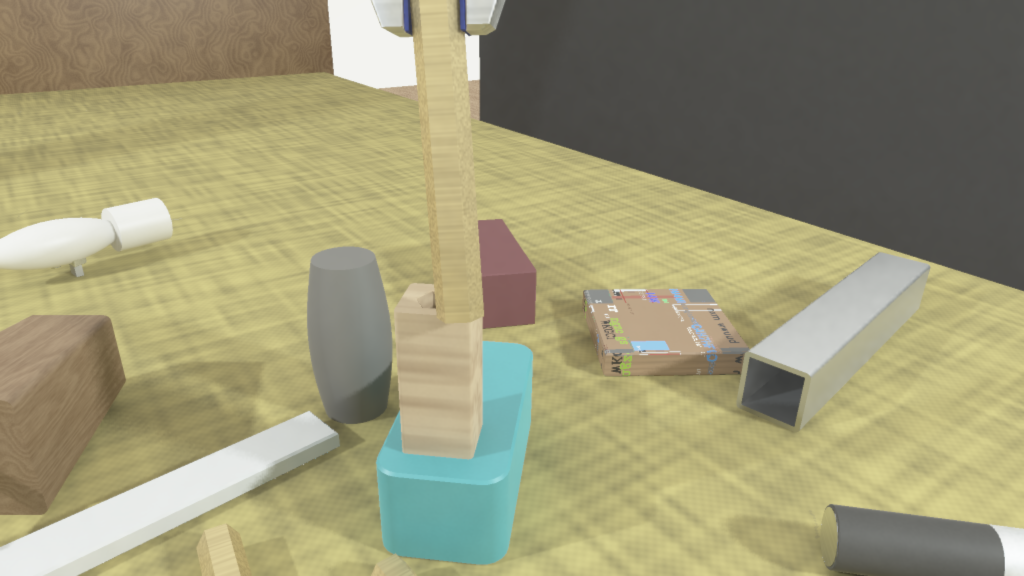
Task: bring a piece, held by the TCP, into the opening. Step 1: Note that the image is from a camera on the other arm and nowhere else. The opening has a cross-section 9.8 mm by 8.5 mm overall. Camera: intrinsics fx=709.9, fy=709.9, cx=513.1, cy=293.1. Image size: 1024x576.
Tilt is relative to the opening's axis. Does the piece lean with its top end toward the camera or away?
away
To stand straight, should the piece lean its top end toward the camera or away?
toward
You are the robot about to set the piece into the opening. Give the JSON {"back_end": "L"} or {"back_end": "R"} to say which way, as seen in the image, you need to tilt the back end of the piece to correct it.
{"back_end": "R"}
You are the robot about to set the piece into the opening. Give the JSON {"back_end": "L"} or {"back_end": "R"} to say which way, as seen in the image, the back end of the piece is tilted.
{"back_end": "L"}
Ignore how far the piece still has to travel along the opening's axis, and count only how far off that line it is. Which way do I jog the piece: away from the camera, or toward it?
away
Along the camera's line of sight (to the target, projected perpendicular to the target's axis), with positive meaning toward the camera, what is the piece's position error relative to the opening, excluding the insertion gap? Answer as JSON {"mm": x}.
{"mm": 12.3}
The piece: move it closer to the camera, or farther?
Farther
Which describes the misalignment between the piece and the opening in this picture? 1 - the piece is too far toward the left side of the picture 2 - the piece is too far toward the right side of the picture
2
